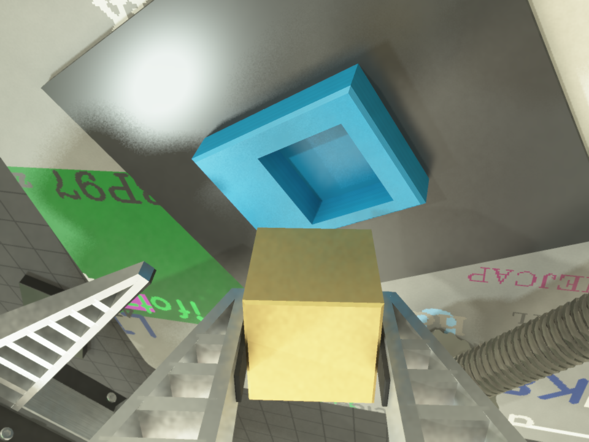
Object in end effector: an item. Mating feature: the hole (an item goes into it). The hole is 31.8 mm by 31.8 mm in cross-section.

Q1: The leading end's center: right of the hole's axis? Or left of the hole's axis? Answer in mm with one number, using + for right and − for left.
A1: 5.0
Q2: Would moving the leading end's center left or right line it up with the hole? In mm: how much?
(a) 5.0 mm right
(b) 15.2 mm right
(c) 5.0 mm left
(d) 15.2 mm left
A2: c
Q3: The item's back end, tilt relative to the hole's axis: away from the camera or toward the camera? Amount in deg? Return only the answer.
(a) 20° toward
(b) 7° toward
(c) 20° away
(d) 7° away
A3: a
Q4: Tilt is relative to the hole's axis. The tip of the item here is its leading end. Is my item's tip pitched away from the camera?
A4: Yes.
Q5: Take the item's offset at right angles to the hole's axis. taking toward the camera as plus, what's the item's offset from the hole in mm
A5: +4.2 mm
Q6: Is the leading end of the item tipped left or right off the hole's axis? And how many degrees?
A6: left, 9°
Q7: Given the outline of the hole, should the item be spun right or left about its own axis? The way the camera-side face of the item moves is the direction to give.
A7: left
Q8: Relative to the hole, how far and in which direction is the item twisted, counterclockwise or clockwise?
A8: It's twisted 33° clockwise.
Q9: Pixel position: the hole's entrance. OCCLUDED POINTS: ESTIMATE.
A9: [325, 179]
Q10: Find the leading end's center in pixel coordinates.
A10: [313, 273]
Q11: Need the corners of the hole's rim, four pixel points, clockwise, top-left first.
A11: [257, 158], [341, 123], [393, 200], [312, 224]
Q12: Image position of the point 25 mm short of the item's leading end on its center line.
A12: [312, 340]
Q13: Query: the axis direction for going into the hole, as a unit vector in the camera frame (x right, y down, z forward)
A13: [0.26, -0.71, 0.66]
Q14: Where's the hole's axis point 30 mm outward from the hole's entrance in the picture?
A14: [301, 250]
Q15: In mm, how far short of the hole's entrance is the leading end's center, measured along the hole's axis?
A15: 39.4 mm
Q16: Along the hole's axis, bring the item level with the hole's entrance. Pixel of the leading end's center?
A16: [343, 174]
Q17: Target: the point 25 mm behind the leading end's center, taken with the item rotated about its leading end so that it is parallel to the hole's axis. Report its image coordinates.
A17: [287, 359]
